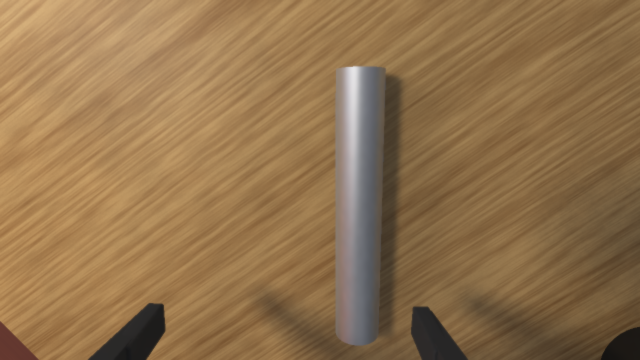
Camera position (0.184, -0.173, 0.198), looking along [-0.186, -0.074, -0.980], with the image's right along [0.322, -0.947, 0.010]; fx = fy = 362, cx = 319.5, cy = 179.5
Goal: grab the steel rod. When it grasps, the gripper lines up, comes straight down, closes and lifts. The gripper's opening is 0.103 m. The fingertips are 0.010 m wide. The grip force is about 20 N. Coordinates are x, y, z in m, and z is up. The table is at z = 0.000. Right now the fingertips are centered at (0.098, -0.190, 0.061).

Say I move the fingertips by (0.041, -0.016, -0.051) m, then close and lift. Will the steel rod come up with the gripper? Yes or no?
Yes
